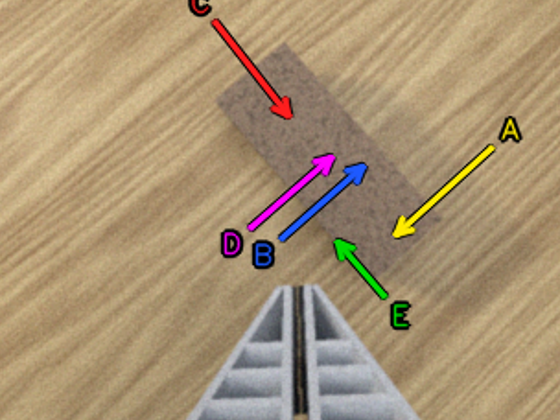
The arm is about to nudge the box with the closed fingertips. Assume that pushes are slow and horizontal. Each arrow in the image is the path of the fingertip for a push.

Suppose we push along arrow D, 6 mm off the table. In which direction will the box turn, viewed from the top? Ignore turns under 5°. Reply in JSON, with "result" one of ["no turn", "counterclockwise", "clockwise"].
{"result": "no turn"}
